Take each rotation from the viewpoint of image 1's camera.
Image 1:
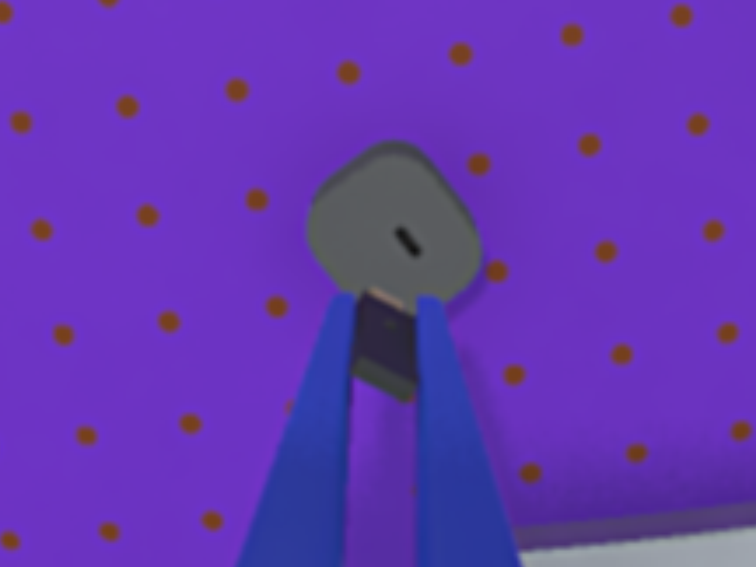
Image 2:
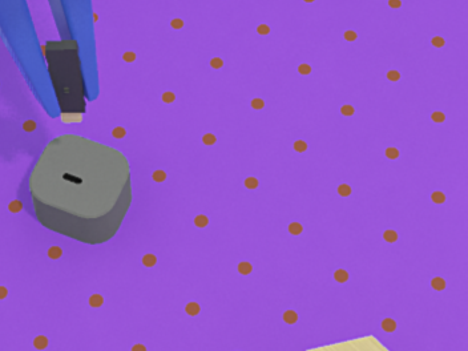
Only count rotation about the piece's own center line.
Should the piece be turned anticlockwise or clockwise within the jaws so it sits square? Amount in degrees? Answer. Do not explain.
Anticlockwise, 28°
